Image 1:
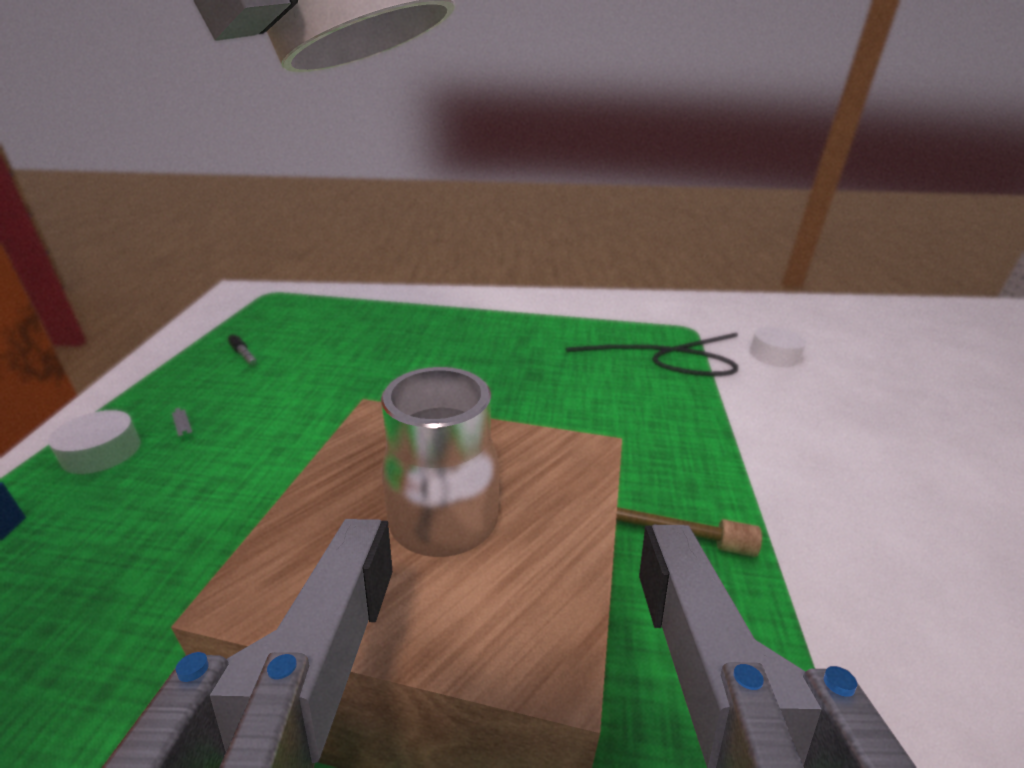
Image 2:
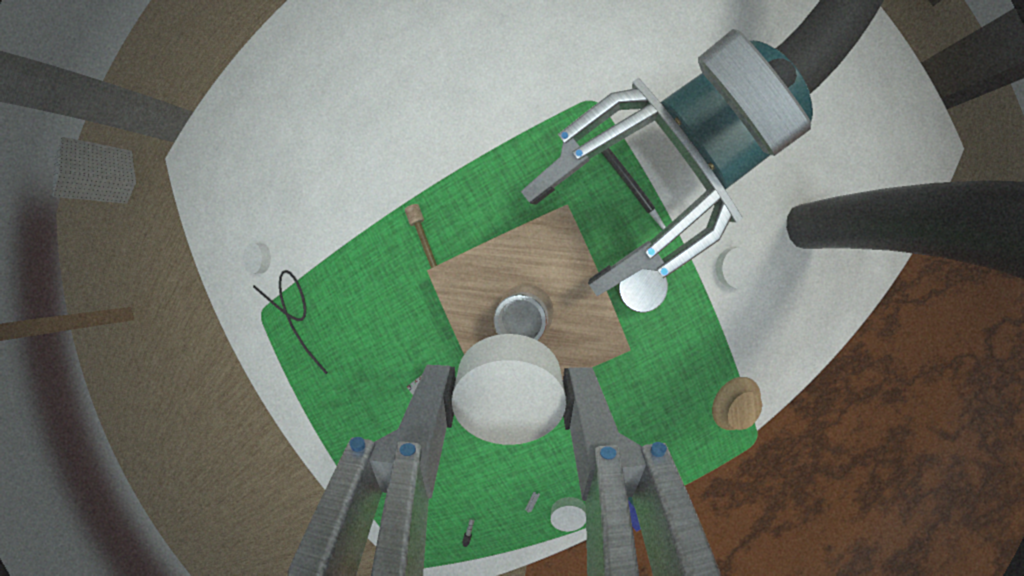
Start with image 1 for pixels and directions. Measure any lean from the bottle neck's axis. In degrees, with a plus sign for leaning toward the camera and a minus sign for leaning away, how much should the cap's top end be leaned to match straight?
+9°

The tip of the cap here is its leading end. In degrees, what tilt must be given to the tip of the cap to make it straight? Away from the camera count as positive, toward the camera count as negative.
+9°

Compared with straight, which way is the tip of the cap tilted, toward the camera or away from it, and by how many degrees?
Toward the camera, 9°

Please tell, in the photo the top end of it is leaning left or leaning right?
left

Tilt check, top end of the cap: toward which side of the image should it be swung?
Right

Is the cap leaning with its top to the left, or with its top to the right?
Top to the left

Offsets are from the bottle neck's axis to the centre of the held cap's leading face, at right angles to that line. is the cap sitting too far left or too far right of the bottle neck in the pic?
too far left
